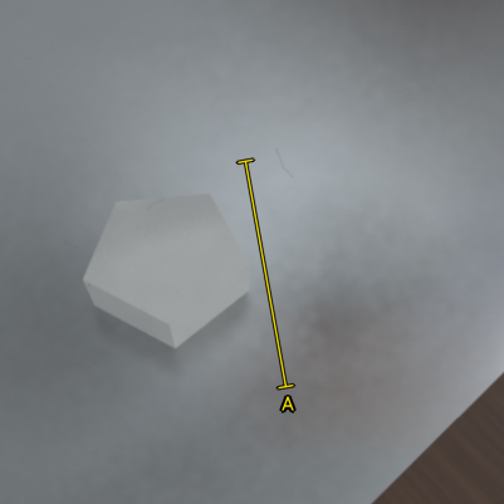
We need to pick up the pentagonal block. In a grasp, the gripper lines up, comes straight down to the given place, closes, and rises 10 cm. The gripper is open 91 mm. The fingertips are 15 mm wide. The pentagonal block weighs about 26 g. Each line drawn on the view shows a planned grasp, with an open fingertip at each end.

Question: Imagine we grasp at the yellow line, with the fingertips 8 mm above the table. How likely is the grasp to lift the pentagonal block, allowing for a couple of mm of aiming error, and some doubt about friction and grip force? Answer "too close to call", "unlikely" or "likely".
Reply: unlikely
